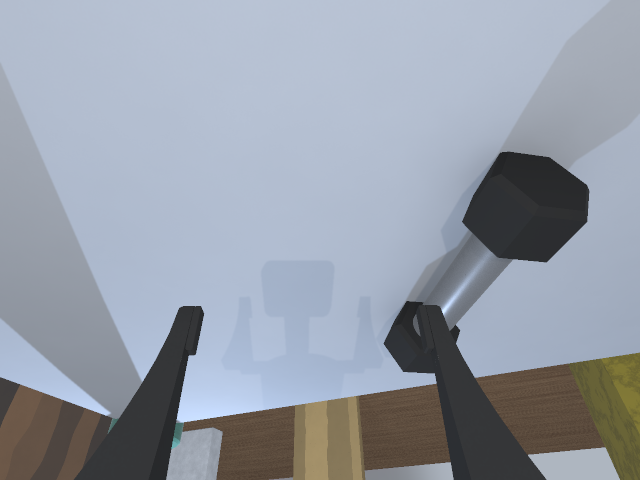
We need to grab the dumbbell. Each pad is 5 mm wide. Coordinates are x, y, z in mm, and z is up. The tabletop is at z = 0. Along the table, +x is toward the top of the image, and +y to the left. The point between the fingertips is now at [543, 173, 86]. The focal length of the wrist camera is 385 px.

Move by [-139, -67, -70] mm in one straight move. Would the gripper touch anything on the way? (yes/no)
yes

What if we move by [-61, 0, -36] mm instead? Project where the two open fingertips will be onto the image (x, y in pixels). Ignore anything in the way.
[244, 309] and [380, 308]

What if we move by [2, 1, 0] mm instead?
[200, 306] and [416, 305]

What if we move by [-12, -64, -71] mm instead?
[376, 186] and [521, 186]

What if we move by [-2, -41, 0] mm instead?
[332, 310] and [541, 309]

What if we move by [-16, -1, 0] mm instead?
[217, 332] and [412, 331]

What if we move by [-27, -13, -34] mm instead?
[261, 272] and [420, 271]

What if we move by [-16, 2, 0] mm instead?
[208, 332] and [403, 331]
